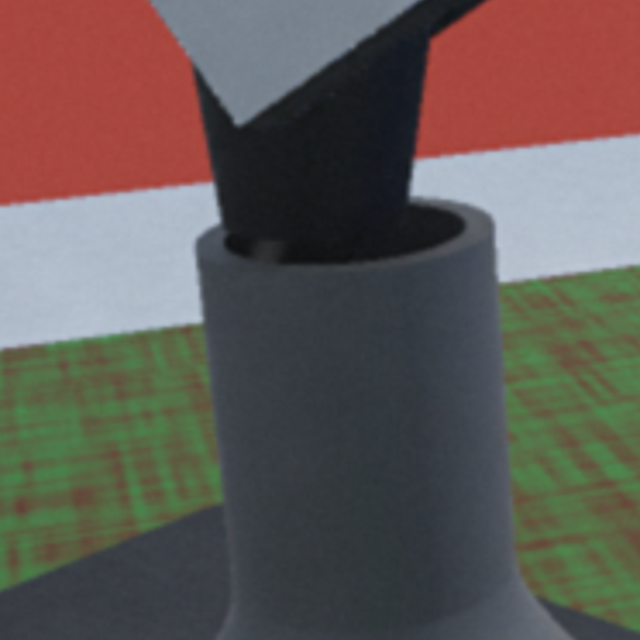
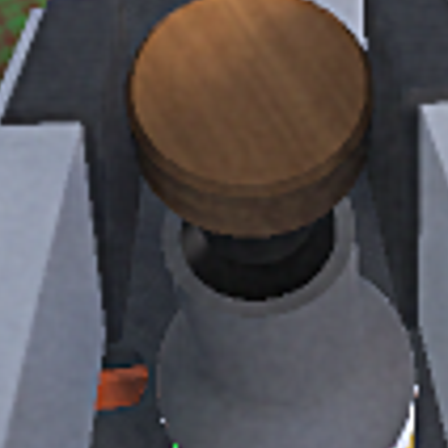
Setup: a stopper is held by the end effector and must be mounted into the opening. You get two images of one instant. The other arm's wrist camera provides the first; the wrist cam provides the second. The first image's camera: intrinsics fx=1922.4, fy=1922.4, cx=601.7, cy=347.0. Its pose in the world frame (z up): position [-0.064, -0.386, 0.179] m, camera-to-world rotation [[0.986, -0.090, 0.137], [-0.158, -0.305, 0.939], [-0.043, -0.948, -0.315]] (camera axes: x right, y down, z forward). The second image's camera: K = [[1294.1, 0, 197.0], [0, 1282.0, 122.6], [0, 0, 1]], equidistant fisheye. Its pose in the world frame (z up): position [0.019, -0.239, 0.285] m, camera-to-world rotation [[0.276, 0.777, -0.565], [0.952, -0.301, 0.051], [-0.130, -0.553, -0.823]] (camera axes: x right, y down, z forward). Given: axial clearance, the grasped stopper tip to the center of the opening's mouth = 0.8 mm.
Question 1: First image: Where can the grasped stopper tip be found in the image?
[314, 223]
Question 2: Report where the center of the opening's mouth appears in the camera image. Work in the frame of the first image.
[345, 231]
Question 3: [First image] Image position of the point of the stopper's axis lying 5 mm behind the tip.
[313, 164]
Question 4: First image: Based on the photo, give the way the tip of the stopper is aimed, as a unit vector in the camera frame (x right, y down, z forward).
[-0.01, 0.97, 0.26]
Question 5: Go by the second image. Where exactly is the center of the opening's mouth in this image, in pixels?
[258, 230]
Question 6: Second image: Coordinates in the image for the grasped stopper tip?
[255, 210]
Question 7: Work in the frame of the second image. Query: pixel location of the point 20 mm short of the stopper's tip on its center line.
[251, 133]
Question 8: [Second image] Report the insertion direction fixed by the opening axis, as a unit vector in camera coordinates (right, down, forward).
[0.13, 0.55, 0.82]
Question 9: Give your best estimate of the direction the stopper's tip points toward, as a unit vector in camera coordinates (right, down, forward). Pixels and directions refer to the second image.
[0.06, 0.51, 0.86]
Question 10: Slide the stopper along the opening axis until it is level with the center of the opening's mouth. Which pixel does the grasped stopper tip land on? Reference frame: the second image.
[256, 213]
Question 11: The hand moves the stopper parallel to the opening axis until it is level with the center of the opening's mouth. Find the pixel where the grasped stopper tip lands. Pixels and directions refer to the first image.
[315, 232]
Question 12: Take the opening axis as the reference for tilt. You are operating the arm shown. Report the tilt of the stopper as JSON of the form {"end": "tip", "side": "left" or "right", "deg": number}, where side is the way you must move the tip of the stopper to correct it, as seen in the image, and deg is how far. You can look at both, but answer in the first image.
{"end": "tip", "side": "right", "deg": 4}
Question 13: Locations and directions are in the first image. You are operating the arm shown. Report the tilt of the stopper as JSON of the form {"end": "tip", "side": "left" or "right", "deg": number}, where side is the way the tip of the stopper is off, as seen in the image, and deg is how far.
{"end": "tip", "side": "left", "deg": 4}
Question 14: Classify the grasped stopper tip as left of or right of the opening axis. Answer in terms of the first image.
left
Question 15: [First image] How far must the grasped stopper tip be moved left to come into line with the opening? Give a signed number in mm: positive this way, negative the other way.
-2.5
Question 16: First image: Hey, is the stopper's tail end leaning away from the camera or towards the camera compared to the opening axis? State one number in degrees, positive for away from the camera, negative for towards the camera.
+3
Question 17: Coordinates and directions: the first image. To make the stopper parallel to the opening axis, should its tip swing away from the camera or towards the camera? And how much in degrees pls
3° away
